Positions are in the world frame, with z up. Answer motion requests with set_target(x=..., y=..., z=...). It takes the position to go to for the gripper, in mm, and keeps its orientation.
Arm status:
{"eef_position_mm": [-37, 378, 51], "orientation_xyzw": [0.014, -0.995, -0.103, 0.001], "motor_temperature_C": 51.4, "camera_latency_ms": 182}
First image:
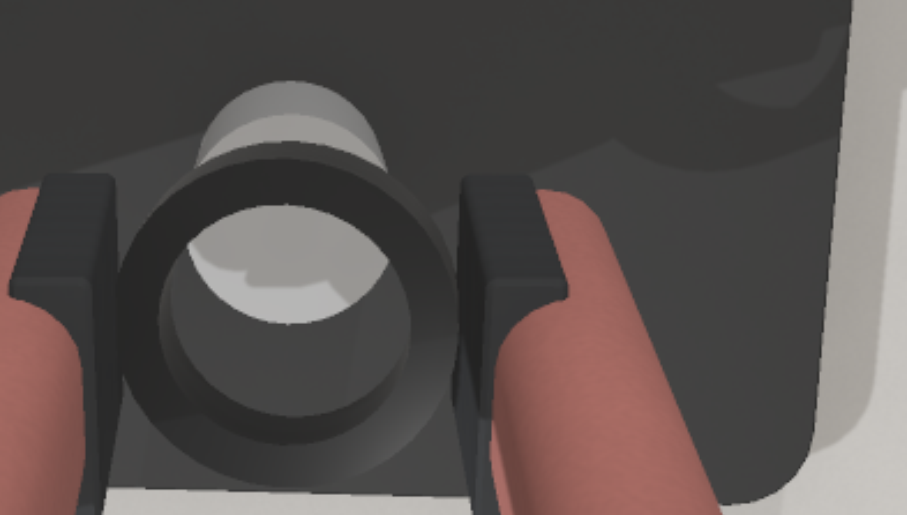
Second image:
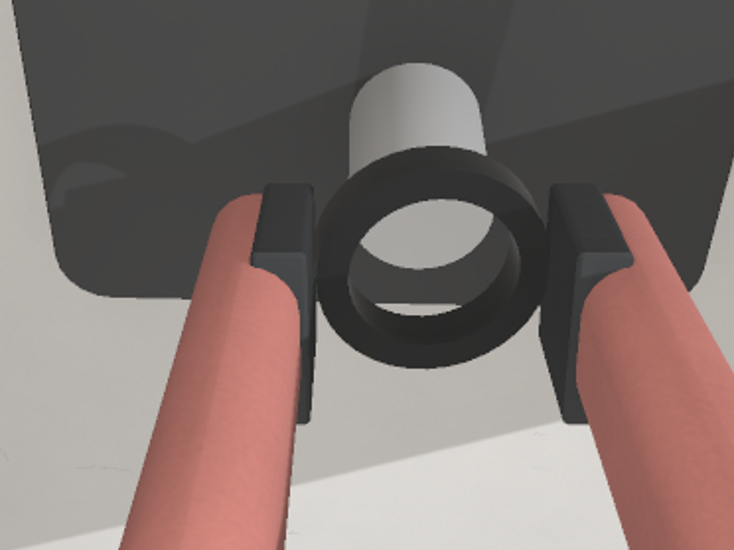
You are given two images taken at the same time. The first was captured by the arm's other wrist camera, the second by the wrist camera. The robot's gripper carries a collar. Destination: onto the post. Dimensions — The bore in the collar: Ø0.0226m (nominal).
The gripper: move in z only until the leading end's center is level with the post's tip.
set_target(x=-37, y=378, z=36)

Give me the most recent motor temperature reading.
51.4 C

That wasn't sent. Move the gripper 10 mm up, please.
set_target(x=-37, y=378, z=61)
